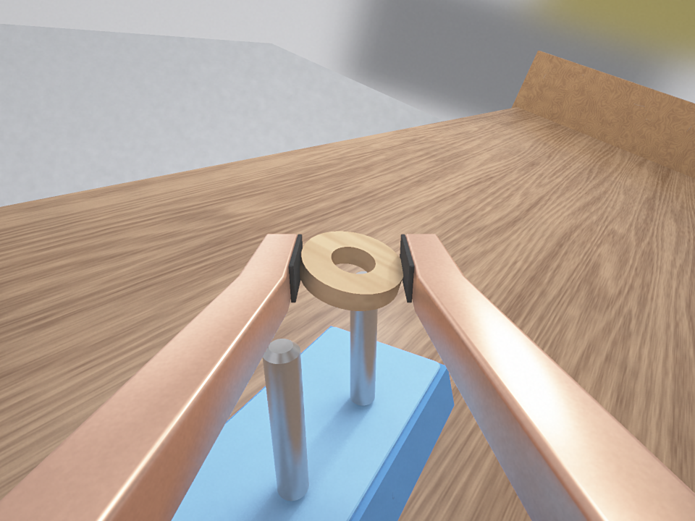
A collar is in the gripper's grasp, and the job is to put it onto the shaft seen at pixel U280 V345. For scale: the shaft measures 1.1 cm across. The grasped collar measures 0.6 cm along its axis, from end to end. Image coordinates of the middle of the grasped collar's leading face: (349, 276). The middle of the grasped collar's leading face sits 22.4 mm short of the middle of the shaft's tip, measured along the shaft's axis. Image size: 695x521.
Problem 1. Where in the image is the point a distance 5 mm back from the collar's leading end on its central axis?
(353, 261)

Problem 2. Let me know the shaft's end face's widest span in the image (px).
25 px

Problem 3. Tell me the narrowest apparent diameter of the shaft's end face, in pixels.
15 px

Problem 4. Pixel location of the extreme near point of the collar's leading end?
(353, 311)

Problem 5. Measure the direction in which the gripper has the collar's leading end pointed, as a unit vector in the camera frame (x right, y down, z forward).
[-0.19, 0.80, 0.56]

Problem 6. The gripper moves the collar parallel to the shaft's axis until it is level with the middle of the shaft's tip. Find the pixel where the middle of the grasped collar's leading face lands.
(349, 346)

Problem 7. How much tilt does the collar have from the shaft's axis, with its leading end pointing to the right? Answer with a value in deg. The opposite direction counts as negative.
-9.9

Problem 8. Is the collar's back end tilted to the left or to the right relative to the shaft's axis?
right

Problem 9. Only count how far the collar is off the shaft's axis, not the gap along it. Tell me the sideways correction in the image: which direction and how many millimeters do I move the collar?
Left, 19.5 mm

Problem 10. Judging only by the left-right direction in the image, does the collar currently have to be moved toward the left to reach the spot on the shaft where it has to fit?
Yes

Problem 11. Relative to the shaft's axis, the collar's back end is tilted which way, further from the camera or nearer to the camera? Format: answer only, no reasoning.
nearer

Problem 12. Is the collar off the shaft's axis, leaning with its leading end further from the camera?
yes

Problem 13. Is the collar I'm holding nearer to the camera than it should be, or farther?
It's nearer than it should be.

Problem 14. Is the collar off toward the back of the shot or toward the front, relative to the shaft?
Toward the front
